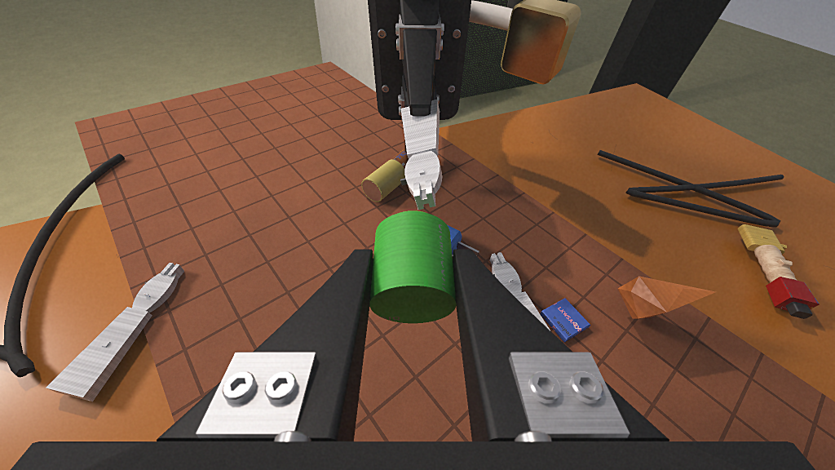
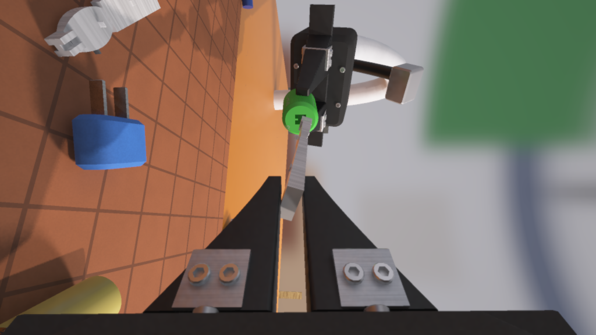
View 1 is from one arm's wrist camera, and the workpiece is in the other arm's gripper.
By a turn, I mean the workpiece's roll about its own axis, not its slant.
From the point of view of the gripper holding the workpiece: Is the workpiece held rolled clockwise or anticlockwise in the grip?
clockwise

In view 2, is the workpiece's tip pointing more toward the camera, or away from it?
away

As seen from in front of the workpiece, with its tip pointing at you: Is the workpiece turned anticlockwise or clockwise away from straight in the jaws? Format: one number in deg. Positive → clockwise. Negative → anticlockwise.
-15
